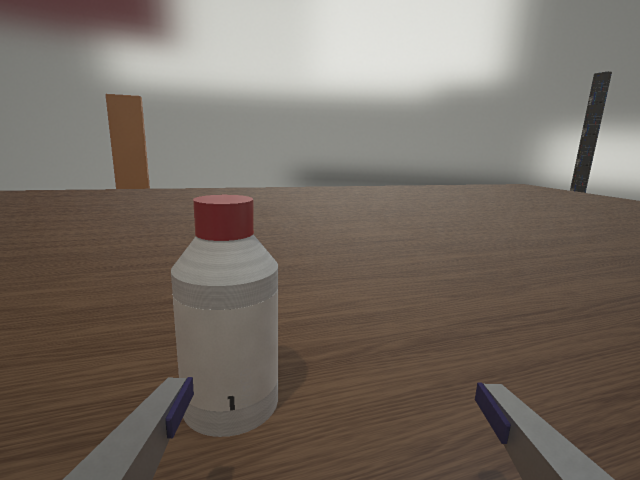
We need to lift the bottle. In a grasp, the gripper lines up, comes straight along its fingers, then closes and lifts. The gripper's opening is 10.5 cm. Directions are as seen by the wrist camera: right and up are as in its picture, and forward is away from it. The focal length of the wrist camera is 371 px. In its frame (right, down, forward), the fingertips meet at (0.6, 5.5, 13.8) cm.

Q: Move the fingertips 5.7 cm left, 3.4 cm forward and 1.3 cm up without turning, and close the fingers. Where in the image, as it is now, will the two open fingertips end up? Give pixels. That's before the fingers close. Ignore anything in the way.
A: (95, 328) and (323, 333)

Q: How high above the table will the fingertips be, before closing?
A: 5.7 cm

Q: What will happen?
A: A finger catches its edge, and pushes it aside.

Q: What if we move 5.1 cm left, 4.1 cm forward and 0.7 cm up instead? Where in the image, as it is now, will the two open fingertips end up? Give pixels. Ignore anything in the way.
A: (115, 337) and (335, 342)

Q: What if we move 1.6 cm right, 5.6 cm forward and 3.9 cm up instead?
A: (260, 267) and (461, 272)
